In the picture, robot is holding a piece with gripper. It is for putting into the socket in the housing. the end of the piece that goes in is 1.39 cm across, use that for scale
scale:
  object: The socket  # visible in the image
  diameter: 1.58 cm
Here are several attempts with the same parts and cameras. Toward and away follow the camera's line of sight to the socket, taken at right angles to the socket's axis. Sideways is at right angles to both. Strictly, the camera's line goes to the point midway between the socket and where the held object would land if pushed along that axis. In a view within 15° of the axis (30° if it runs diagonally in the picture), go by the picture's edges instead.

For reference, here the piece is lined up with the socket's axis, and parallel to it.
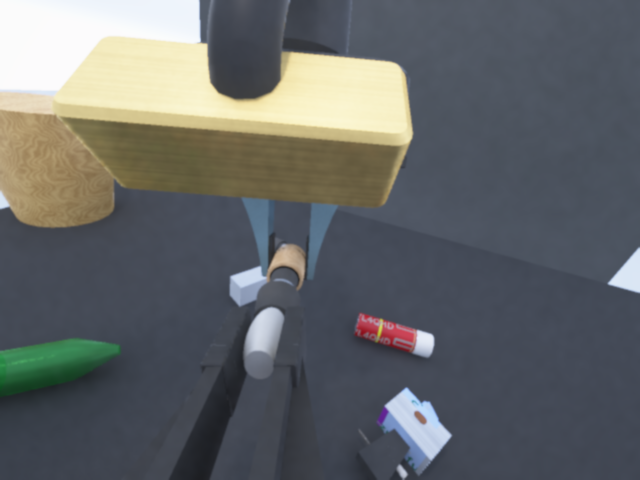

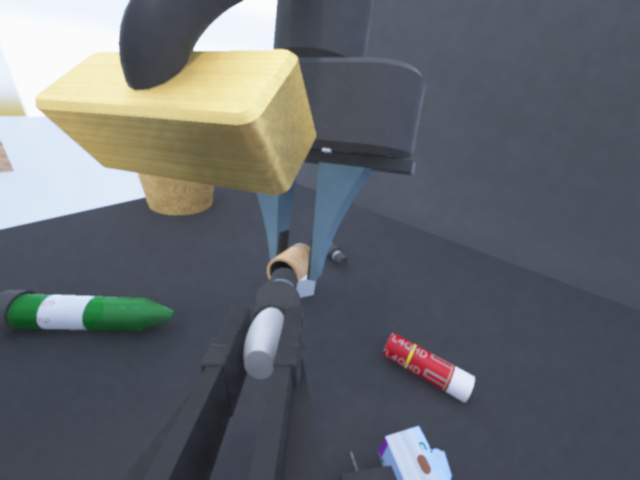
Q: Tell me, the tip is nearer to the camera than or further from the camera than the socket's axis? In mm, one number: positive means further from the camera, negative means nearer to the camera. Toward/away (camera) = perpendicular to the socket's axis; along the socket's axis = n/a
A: -3.3
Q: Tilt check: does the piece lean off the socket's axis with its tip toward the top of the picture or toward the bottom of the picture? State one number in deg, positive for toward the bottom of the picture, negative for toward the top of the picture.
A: -16
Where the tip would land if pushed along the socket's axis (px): [289, 275]
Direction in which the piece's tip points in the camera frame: [-0.01, -0.36, 0.93]

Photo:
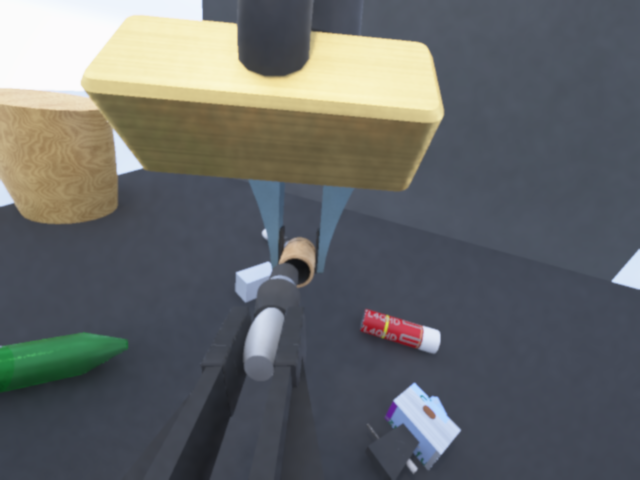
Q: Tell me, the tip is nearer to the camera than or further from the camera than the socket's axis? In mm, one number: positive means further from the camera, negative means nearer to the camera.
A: 2.3
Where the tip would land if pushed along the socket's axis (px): [285, 273]
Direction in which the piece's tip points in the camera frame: [0.00, -0.43, 0.90]

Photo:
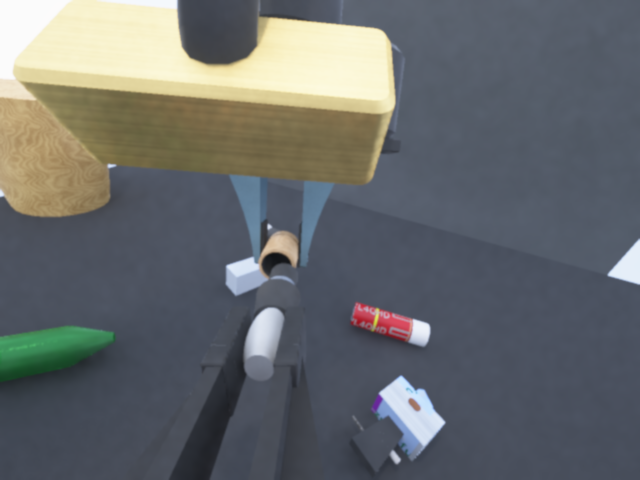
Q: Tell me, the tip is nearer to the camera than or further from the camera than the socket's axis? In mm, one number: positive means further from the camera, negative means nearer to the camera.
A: 2.8
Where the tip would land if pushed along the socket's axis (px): [285, 273]
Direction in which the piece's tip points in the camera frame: [0.00, -0.42, 0.91]

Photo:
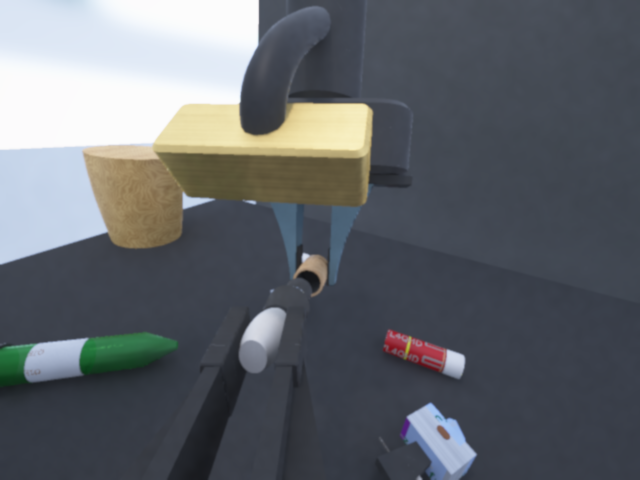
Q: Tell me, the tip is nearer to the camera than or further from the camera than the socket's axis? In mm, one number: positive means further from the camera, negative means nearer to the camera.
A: -5.0
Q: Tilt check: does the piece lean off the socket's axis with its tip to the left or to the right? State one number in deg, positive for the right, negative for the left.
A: 2
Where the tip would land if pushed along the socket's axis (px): [308, 274]
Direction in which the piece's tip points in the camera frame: [0.15, -0.20, 0.97]

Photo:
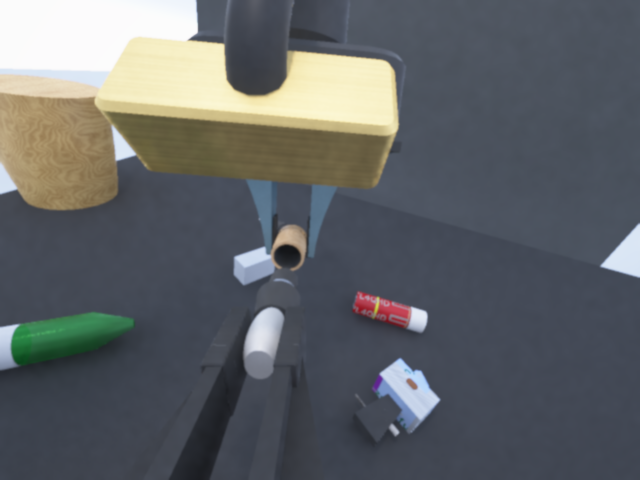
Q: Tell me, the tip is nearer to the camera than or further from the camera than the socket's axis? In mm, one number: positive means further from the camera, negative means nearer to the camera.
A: 4.8
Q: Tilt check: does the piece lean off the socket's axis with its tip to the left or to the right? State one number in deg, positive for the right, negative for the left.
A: 1
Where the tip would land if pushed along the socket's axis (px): [288, 264]
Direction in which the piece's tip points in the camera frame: [-0.01, -0.36, 0.93]

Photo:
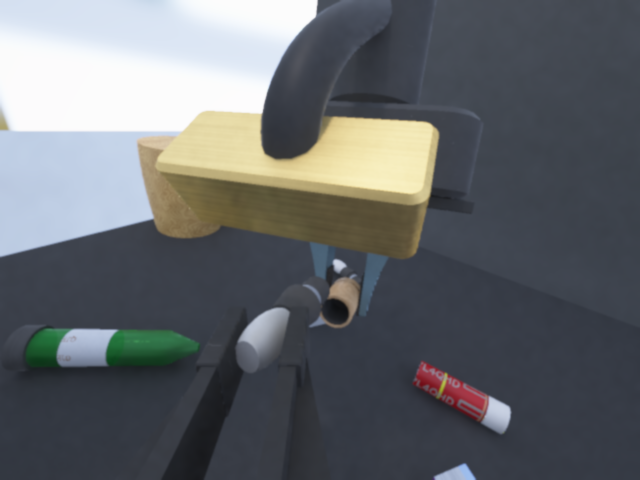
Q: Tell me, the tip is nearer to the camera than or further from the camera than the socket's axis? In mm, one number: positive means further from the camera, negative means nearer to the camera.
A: -8.0
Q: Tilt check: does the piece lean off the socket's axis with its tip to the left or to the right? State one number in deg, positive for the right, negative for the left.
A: 4
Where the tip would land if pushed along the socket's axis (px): [320, 285]
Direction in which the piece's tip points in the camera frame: [0.37, -0.24, 0.90]

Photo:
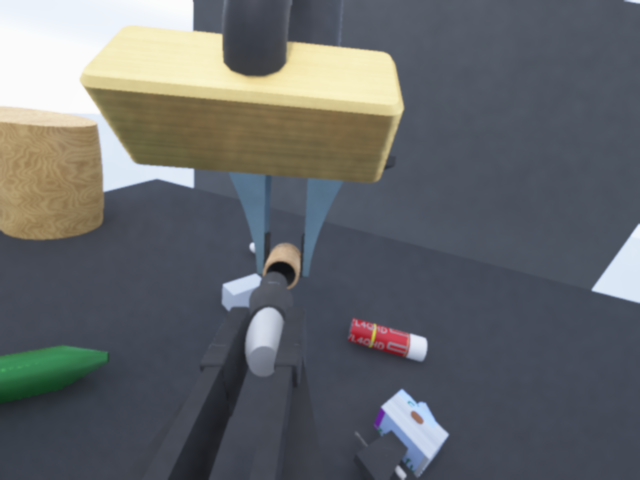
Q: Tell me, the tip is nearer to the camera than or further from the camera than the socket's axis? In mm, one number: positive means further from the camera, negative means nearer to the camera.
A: 4.5
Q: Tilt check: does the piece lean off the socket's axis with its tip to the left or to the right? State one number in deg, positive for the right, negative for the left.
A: -5
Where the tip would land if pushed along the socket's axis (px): [274, 281]
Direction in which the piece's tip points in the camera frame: [-0.14, -0.29, 0.95]
